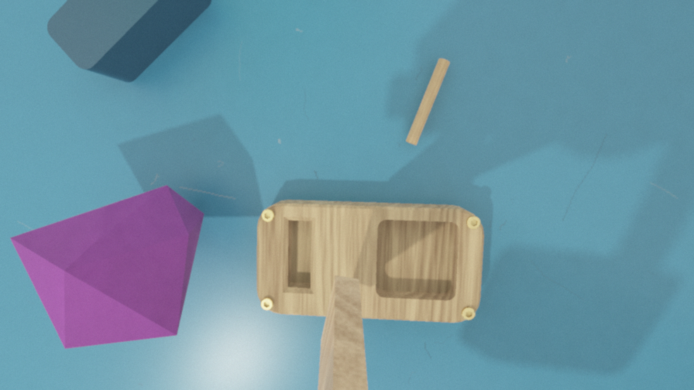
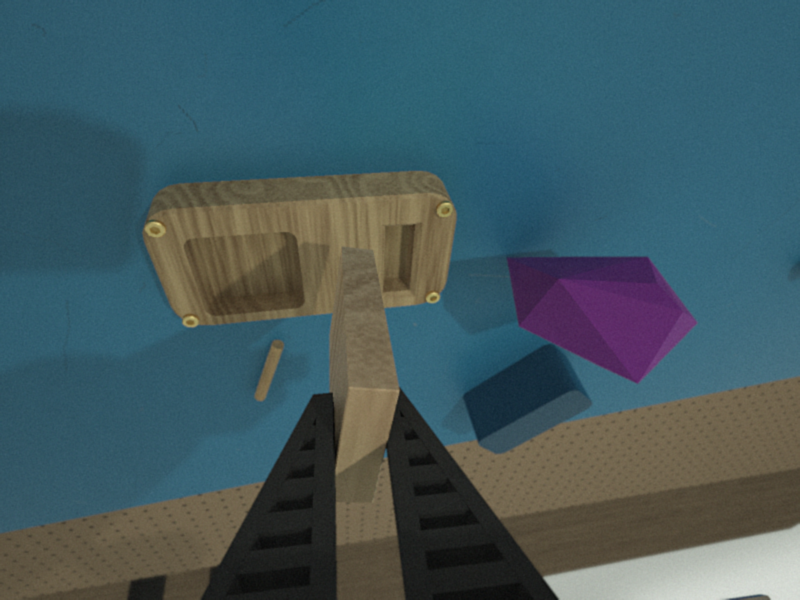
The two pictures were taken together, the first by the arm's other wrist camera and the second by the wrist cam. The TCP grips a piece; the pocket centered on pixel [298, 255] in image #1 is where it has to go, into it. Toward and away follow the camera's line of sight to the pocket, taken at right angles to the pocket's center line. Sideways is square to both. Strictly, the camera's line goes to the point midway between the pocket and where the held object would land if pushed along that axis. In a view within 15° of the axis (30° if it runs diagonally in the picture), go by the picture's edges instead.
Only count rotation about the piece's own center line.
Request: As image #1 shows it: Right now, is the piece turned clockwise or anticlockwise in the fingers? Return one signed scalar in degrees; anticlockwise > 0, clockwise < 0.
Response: -11
